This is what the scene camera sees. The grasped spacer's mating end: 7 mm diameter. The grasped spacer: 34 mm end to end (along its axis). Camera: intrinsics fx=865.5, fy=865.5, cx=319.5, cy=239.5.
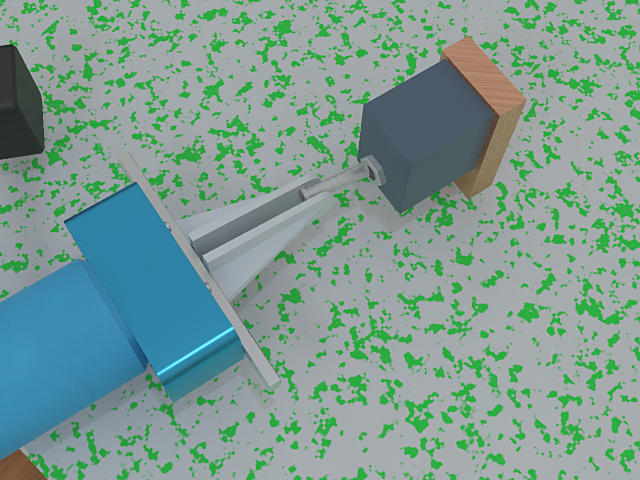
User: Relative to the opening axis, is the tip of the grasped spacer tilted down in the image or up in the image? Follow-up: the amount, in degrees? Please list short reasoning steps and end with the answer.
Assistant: Tip at (365, 169)
30 mm back along its center line: (309, 194)
If it were straight, that would be at (312, 200)
The difference has a component of 6.6 px up in the image
At about 2.2 px/mm, that's 6.6 / 2.2 = 3.0 mm
Its back end leans asin(3.0 / 30) = 6° that way, so its tip points down in the image
Answer: Down, 6°
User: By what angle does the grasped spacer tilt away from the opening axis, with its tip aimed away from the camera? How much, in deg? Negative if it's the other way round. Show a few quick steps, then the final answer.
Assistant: If it were straight, the grasped spacer would be seen about 71° from end-on
It's seen about 70° from end-on
Its back end leans 71 - 70 = 1° closer to the camera, so its tip points farther from the camera
Answer: 1
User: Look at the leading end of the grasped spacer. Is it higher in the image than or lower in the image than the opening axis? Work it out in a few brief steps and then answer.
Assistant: Tip at (365, 169), opening at (370, 172)
Gap along the axis ≈ 0.5 mm
Pushed straight in, it lands at (366, 168)
Its miss has a component of 5.3 px up in the image
Scale that way ≈ 2.15 px/mm
Offset = 5.3 / 2.15 = 2.5 mm
Answer: Higher
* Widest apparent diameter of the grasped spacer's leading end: 15 px
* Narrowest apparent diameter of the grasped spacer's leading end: 5 px
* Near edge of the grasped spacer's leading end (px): (368, 167)
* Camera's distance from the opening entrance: 40.3 cm
